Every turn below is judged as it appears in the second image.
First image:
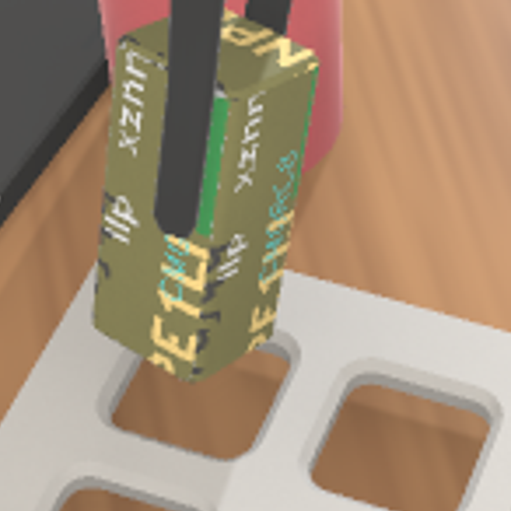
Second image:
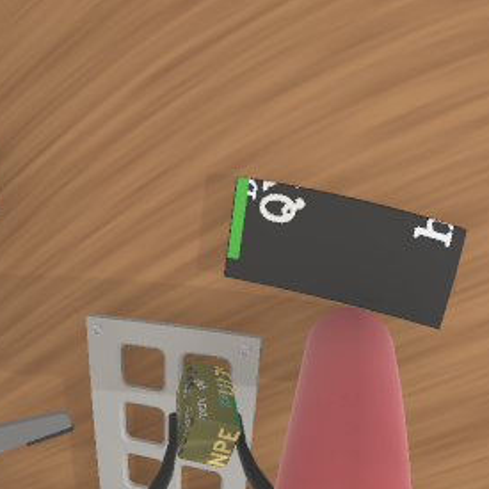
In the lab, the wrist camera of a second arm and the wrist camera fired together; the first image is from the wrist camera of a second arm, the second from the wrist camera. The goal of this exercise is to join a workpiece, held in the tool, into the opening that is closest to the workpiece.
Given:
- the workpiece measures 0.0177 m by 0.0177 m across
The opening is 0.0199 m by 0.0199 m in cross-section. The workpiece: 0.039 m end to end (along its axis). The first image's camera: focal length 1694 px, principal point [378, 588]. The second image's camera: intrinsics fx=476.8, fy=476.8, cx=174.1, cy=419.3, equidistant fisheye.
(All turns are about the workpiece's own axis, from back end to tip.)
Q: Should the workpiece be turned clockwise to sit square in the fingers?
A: No

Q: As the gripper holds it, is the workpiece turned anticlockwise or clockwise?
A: Clockwise
